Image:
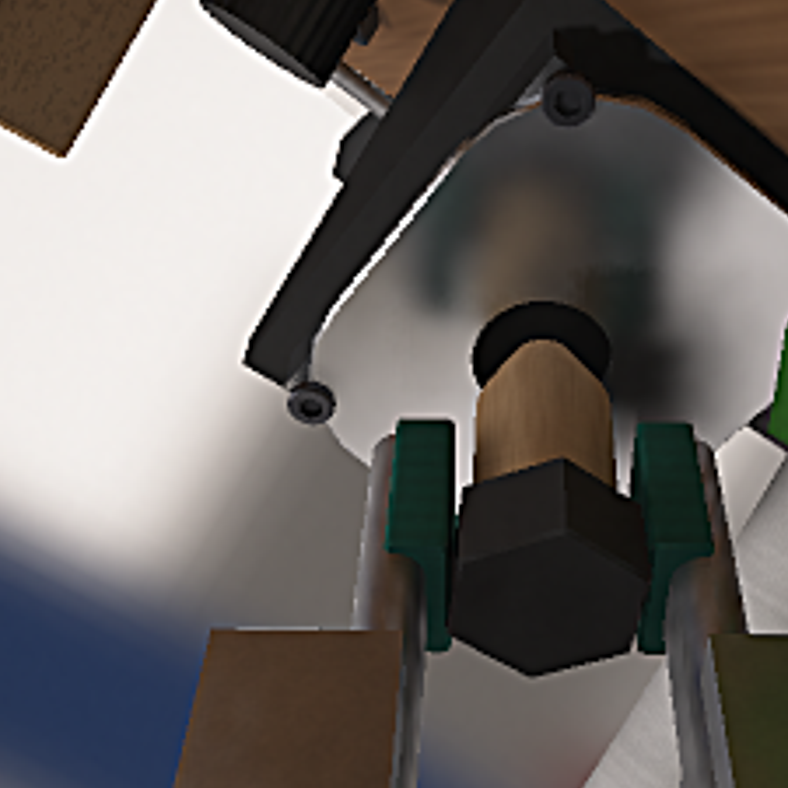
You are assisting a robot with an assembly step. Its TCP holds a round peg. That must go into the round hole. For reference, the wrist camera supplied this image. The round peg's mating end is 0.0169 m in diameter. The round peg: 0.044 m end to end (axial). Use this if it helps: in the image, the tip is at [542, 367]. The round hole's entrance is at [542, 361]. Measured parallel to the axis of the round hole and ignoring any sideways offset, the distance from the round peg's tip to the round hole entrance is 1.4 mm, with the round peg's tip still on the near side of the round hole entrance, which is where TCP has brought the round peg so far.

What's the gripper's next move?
It's lined up and straight, so push it straight in.

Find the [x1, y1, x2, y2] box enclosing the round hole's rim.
[471, 301, 612, 417]

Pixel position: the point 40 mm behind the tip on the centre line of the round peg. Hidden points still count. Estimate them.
[546, 585]

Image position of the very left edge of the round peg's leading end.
[509, 368]

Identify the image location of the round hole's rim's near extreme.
[540, 301]

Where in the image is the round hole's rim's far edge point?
[543, 417]

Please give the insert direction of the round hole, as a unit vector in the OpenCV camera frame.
[-0.01, -0.68, 0.73]

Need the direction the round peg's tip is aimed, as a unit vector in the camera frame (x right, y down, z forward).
[-0.01, -0.68, 0.74]

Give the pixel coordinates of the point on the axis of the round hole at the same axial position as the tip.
[542, 367]

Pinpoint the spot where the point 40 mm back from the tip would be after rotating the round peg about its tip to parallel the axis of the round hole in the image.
[548, 586]
